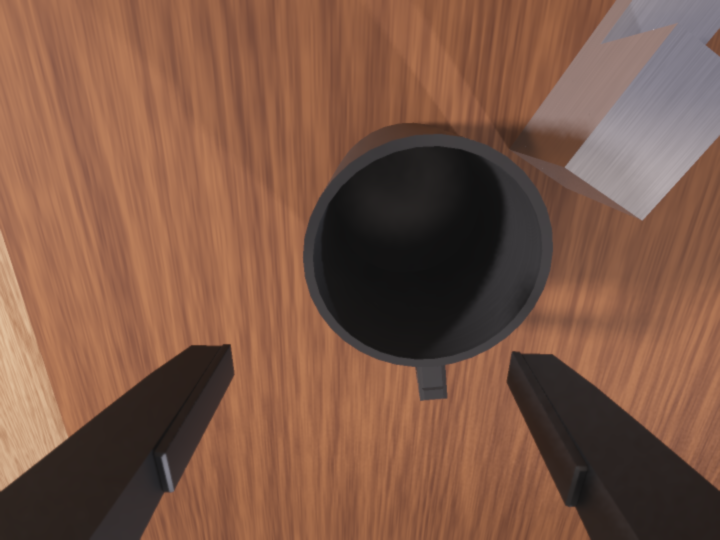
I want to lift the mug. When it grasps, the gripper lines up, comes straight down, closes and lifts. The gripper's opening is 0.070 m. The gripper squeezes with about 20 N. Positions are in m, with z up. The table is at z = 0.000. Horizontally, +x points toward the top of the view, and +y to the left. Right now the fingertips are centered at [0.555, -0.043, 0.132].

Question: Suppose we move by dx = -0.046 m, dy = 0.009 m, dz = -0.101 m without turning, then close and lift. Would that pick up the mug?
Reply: No

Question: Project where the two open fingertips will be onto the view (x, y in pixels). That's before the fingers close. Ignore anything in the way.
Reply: [288, 321] and [420, 324]

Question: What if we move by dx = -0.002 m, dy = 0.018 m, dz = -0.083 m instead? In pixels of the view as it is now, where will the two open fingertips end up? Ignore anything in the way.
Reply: [254, 254] and [410, 257]

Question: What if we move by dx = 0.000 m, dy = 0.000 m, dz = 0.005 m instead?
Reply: [227, 370] and [514, 378]
